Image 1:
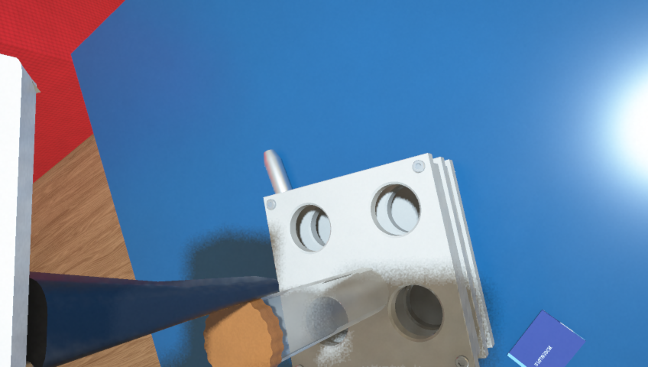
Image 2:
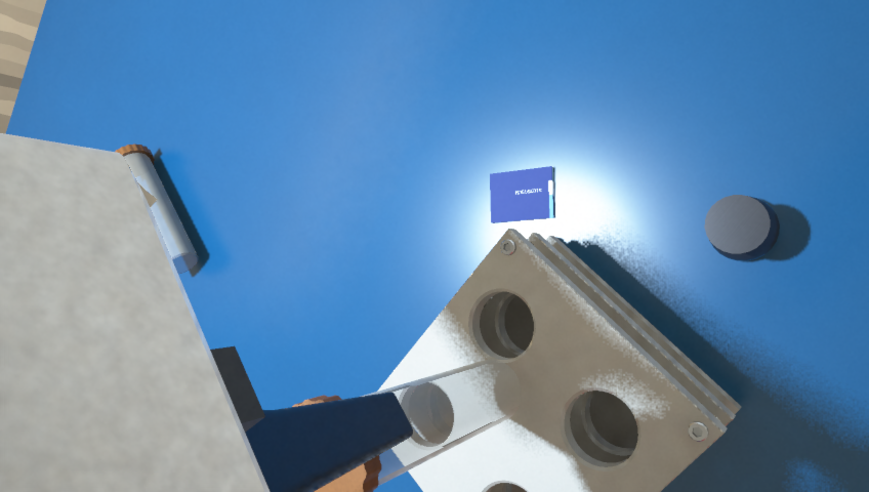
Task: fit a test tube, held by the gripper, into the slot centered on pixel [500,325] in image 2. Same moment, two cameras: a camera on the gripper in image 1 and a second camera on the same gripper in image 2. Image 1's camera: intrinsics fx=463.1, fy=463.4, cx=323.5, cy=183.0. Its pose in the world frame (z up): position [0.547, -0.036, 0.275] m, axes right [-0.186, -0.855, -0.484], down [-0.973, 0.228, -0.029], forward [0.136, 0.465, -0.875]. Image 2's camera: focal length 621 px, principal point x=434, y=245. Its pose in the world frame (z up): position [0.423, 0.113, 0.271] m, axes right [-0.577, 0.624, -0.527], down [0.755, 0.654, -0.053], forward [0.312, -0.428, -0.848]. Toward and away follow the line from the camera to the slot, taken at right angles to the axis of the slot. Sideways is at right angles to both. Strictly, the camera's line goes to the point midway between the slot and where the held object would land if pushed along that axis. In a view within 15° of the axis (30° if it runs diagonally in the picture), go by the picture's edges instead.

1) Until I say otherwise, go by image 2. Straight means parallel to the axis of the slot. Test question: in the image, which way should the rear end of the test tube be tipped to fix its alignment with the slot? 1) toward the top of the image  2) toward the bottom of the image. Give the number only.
1

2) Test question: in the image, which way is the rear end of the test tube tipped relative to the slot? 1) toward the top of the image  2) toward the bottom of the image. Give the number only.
2

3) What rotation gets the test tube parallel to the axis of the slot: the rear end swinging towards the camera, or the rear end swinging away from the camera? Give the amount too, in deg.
0.7° away

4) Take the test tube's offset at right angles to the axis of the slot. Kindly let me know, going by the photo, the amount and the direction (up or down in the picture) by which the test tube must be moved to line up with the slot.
Up, 22.8 mm
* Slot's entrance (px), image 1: x=415, y=312
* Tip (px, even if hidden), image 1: x=368, y=290
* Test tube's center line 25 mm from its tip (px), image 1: x=344, y=299
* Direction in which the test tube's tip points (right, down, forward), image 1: [0.51, 0.03, 0.86]
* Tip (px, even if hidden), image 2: x=494, y=389
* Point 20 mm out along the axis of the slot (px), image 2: x=476, y=328
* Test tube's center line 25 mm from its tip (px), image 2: x=462, y=402
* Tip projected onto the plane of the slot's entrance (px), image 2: x=507, y=385
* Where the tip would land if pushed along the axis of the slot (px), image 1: x=377, y=286

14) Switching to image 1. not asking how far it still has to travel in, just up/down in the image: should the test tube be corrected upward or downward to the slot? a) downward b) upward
a

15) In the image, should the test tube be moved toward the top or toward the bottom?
Bottom
